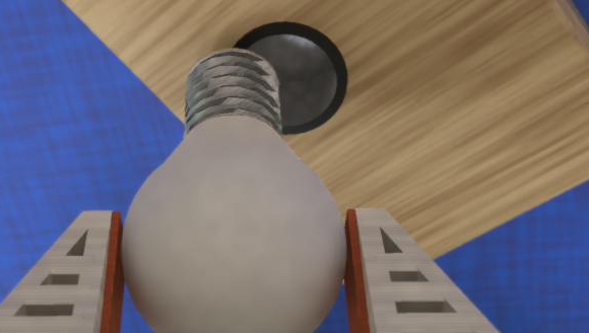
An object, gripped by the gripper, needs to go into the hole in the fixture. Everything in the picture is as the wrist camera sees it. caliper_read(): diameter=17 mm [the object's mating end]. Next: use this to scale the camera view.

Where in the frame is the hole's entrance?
(284, 82)
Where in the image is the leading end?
(232, 82)
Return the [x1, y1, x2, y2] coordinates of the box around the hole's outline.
[234, 34, 336, 126]
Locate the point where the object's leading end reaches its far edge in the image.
(225, 112)
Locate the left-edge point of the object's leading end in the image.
(189, 78)
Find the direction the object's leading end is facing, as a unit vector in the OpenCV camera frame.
[0.00, -0.79, 0.62]
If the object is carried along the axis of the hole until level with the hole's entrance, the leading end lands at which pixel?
(233, 76)
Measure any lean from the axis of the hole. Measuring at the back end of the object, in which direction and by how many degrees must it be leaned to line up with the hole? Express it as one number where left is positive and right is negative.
+9°
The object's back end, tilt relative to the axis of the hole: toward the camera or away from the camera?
away
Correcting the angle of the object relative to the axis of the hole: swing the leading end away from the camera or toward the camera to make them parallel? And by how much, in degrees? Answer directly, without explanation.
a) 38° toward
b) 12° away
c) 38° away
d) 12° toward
b
